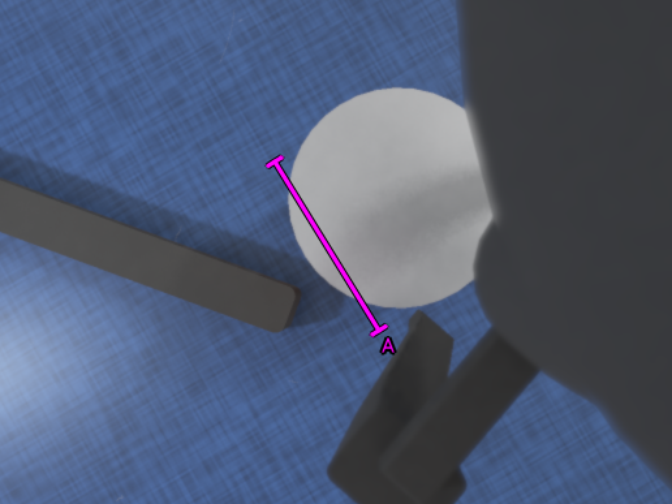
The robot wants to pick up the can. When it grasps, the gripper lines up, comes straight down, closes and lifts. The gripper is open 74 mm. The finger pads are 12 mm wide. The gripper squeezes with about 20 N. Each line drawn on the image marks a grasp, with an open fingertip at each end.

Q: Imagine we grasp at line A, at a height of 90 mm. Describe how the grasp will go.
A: It slips out as the fingers close.
